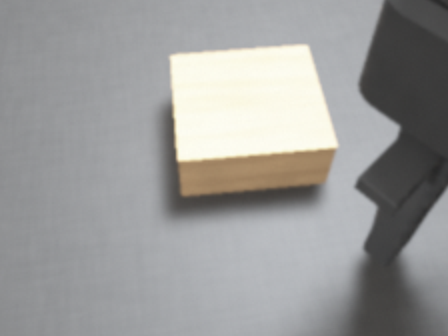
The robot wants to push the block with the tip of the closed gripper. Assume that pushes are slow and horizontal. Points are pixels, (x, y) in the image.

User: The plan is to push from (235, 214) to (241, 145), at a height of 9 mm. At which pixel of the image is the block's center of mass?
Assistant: (246, 117)

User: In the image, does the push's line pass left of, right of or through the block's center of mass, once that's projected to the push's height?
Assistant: Through it

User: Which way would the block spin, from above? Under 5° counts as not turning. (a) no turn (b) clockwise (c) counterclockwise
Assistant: a
